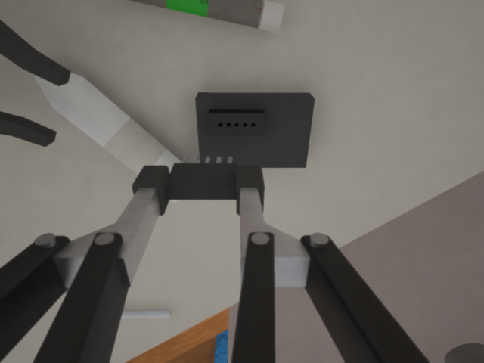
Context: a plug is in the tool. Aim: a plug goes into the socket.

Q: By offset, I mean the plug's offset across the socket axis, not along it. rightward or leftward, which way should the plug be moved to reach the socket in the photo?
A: rightward
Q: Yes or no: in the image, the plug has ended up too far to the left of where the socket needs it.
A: Yes
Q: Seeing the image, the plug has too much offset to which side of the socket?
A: The left
